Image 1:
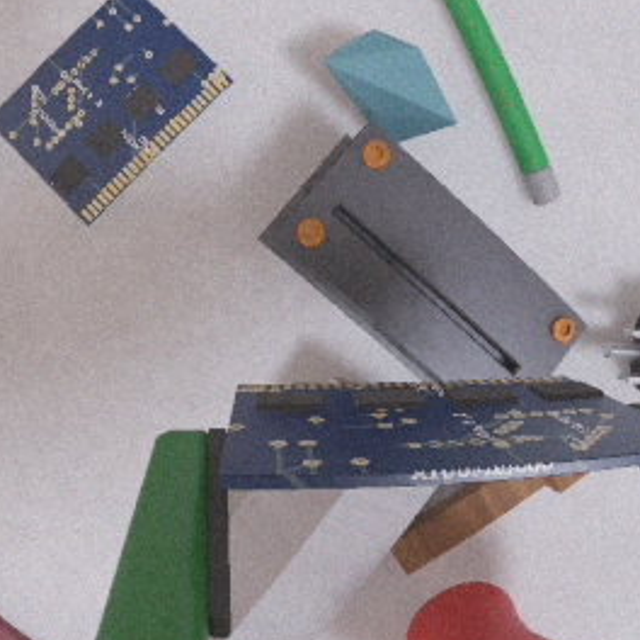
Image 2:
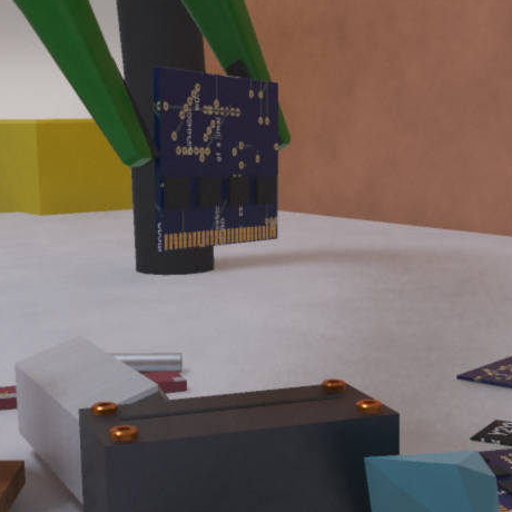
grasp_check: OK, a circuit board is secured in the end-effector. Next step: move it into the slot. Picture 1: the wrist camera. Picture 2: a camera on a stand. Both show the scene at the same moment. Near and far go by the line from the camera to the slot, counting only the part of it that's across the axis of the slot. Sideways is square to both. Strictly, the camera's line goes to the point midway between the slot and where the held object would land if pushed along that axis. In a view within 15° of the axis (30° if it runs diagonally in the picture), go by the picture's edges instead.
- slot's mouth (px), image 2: (235, 407)
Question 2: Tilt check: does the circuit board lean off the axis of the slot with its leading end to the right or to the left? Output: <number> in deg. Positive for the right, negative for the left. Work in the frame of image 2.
-0.9
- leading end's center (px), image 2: (221, 244)
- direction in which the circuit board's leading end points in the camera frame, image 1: [0.02, -0.03, 1.00]
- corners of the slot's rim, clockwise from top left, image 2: (123, 417), (337, 395), (340, 397), (125, 419)
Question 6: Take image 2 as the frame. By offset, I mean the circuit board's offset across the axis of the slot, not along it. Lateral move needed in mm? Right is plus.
2.6 mm
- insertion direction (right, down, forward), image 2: [0.02, 0.98, 0.19]
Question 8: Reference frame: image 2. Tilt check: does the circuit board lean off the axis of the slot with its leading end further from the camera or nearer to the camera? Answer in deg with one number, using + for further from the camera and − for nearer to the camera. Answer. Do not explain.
-2.9
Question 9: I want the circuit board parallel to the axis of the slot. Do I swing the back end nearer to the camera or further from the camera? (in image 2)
nearer
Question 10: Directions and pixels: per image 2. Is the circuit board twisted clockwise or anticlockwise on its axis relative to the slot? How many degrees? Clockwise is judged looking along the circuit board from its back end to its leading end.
anticlockwise, 40.6 degrees
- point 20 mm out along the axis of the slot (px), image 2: (233, 327)
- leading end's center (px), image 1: (408, 386)
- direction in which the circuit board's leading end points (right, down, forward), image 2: [0.00, 0.99, 0.14]
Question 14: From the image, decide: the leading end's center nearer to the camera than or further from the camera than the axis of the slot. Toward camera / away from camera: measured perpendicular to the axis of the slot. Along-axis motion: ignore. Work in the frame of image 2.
further
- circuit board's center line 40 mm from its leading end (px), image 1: (484, 465)
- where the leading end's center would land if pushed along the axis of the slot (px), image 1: (363, 351)
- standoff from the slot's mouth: 38.0 mm
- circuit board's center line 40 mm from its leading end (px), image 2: (221, 86)
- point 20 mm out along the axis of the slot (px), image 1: (461, 299)
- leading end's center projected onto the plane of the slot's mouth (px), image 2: (224, 387)
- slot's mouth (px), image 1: (431, 292)
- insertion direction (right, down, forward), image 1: [-0.03, -0.02, 1.00]
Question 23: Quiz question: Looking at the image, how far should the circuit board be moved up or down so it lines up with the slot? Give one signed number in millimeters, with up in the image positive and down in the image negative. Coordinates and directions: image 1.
+17.9 mm
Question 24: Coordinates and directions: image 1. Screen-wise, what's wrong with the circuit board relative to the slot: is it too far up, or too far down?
It's too far down on the screen.
